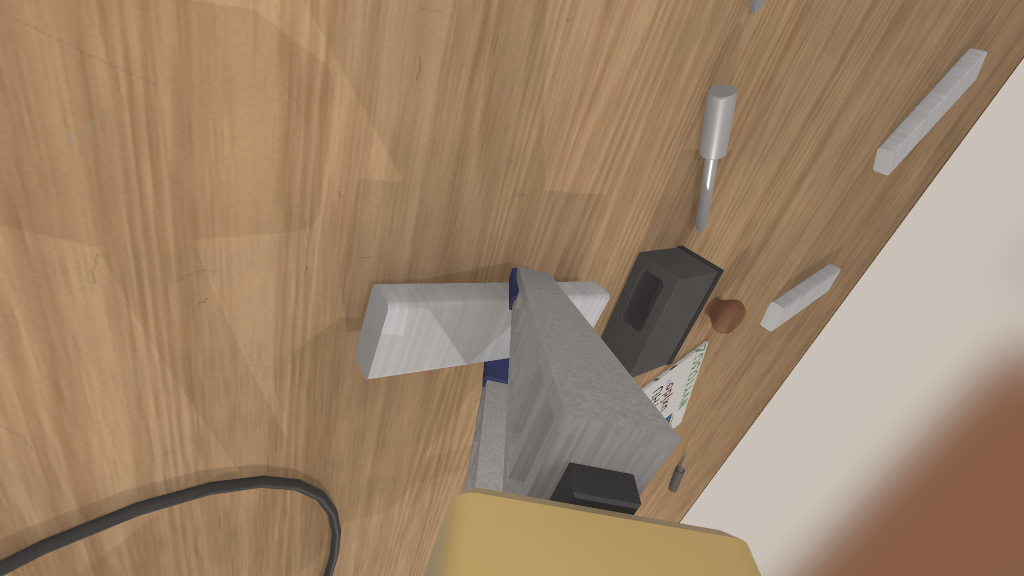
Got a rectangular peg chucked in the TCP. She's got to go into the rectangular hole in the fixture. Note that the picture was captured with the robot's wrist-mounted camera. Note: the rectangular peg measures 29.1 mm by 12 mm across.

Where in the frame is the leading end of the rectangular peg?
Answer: (587, 314)

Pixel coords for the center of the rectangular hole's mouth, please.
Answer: (641, 301)

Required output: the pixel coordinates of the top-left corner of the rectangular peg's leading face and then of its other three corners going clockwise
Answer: (592, 279), (611, 295), (581, 349), (565, 332)

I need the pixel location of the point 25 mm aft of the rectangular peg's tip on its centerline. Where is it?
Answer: (545, 318)

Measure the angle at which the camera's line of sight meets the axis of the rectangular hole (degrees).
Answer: 37

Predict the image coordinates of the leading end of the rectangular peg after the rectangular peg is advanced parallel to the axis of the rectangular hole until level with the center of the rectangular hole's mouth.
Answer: (641, 302)

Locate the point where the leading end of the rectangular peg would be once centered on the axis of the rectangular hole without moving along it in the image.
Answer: (587, 314)

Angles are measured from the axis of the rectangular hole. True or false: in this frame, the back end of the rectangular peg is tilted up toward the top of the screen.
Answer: True

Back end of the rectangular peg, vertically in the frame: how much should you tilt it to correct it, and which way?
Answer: 6°, down

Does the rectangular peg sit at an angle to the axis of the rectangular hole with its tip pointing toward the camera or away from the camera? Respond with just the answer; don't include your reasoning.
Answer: away

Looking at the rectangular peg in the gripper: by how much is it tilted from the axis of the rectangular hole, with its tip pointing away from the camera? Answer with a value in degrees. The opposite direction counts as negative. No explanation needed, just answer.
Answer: 3

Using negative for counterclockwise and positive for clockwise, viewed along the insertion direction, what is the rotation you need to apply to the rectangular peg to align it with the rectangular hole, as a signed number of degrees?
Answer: -2°
